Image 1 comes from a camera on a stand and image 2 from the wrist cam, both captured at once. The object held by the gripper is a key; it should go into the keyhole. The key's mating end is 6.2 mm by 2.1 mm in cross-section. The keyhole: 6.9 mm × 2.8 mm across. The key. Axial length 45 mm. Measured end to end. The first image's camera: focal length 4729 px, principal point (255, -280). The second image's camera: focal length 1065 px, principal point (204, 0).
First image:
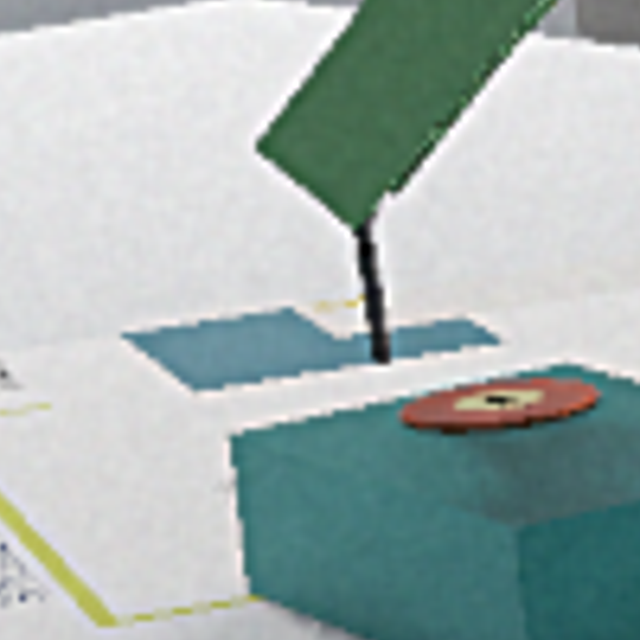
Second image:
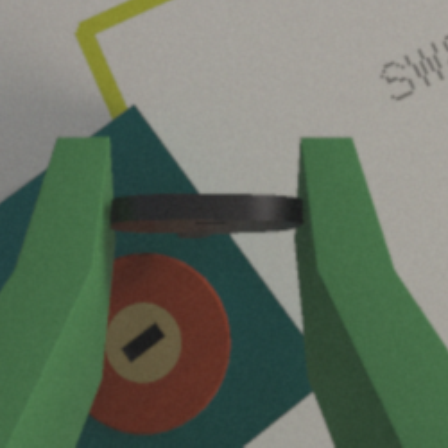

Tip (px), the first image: (382, 364)
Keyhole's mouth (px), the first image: (499, 400)
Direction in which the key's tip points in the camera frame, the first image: [0.15, 0.99, -0.07]
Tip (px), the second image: (185, 231)
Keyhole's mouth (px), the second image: (143, 342)
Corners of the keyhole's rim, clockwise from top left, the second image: (120, 348), (155, 321), (165, 336), (130, 363)
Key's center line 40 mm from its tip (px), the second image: (210, 210)
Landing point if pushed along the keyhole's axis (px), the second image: (187, 232)
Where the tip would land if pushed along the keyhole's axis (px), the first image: (386, 398)
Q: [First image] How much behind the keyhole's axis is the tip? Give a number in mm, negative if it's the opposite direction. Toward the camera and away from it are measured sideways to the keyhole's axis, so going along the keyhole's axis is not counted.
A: 10
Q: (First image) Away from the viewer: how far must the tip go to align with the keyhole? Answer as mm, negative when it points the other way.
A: -10
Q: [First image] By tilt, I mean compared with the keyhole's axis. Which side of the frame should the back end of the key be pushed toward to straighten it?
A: Right
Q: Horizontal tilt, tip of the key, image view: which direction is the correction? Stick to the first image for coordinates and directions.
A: Left
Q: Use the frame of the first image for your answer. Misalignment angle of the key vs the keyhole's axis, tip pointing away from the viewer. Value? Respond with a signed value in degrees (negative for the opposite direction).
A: -7
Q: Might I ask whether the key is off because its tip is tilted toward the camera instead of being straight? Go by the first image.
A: Yes
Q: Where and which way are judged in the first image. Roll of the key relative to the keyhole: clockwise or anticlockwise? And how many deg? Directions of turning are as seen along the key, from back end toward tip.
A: Clockwise, 37 deg
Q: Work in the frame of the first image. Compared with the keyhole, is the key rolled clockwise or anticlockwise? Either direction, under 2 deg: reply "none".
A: Clockwise
